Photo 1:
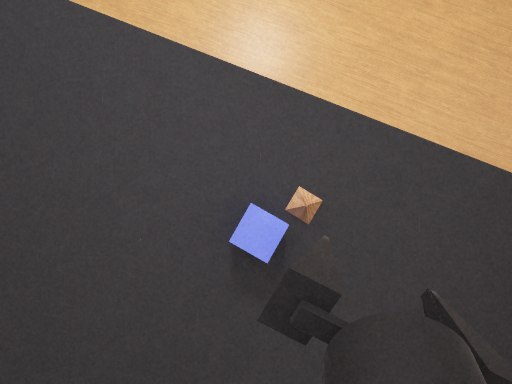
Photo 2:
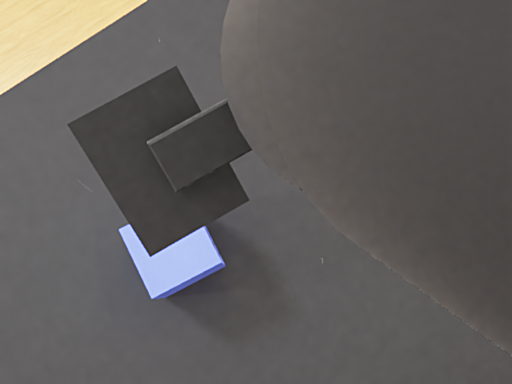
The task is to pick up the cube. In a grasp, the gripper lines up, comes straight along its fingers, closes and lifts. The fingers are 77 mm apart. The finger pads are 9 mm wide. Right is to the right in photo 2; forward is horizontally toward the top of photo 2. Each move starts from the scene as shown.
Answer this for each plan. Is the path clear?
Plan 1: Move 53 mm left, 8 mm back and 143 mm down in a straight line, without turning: No
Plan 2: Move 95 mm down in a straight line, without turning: Yes
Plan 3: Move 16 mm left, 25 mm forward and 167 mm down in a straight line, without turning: No
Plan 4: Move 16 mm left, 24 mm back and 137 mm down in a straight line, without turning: No
